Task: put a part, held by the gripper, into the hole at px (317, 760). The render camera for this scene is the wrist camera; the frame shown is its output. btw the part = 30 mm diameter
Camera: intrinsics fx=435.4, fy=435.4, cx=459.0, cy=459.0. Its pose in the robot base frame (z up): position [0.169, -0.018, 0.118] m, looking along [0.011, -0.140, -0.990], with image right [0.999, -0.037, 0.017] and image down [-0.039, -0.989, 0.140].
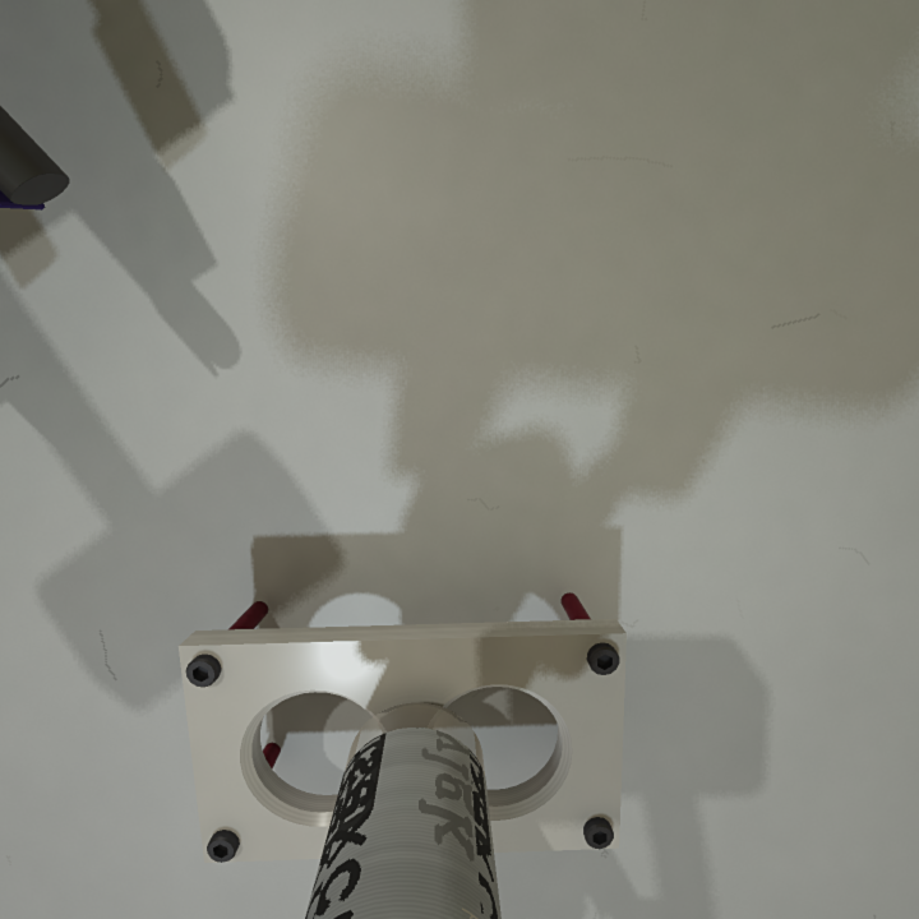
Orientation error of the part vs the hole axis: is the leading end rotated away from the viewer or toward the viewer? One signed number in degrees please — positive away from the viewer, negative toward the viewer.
1

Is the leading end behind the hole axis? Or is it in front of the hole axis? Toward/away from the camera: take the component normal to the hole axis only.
In front

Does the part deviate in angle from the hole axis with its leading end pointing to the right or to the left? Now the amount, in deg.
Left, 1°

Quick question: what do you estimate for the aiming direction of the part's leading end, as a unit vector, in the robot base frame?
[-0.02, 0.00, -1.00]

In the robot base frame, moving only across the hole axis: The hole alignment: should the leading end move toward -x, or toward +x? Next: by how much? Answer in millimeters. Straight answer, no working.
-x, 23.4 mm

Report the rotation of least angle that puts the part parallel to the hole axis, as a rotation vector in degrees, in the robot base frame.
[0, -1, 0]

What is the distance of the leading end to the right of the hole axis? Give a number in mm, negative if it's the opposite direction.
22.1

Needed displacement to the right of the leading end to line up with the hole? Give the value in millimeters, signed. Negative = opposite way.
-22.1

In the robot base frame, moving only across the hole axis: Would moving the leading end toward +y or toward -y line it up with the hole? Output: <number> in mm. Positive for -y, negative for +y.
1.7

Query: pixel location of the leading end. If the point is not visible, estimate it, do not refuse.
[416, 757]

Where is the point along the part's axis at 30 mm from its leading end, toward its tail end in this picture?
[405, 910]

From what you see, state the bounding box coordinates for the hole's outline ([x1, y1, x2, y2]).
[248, 698, 385, 819]

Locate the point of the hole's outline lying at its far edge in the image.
[304, 818]

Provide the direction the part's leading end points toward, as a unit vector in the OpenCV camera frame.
[-0.04, -0.14, 0.99]

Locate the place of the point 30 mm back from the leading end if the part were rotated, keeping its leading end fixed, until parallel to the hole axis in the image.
[401, 911]

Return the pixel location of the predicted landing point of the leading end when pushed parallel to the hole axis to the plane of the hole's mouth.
[417, 748]
